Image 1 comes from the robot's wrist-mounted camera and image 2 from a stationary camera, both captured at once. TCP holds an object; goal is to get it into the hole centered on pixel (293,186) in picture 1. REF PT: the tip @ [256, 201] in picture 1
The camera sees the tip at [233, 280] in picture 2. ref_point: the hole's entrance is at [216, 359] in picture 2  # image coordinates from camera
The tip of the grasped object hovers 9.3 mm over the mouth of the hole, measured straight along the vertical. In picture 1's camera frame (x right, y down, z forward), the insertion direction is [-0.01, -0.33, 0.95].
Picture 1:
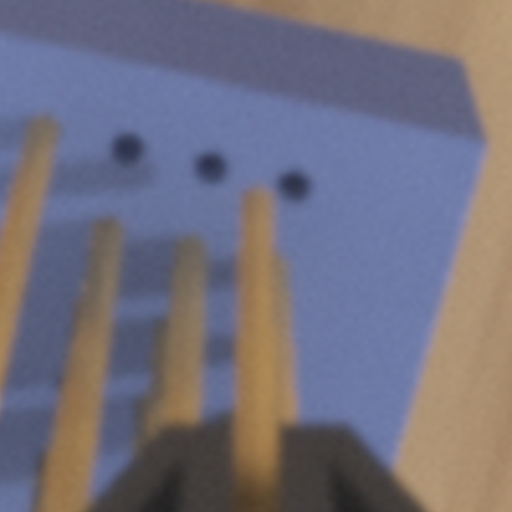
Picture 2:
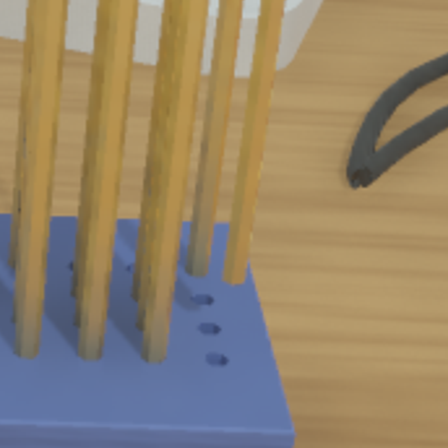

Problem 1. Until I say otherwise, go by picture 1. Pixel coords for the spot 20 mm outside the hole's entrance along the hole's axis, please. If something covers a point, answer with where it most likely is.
[299, 278]
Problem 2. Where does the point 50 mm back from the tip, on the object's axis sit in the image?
[256, 494]
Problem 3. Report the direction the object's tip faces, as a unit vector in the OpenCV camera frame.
[0.00, -0.32, 0.95]
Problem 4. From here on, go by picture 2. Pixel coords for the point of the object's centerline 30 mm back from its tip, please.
[265, 55]
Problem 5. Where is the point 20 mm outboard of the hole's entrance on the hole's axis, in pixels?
[235, 217]
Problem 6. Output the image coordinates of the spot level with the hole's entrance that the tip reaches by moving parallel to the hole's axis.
[224, 344]
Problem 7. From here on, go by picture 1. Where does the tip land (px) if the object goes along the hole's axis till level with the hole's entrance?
[256, 162]
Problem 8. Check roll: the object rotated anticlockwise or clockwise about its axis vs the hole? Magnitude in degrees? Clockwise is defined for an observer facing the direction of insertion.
Unclear from this view: somewhere between 7.0° clockwise and 27.0° anticlockwise. A closer look or another angle would help.
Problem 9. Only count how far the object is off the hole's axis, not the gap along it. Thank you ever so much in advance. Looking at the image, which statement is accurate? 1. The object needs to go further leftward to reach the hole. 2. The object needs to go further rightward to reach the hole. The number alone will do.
2
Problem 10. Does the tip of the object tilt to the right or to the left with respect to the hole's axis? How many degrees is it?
right, 0.3°
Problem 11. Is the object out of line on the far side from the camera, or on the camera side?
On the camera side, 2 mm.
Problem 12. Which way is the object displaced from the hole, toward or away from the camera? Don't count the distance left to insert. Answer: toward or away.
toward
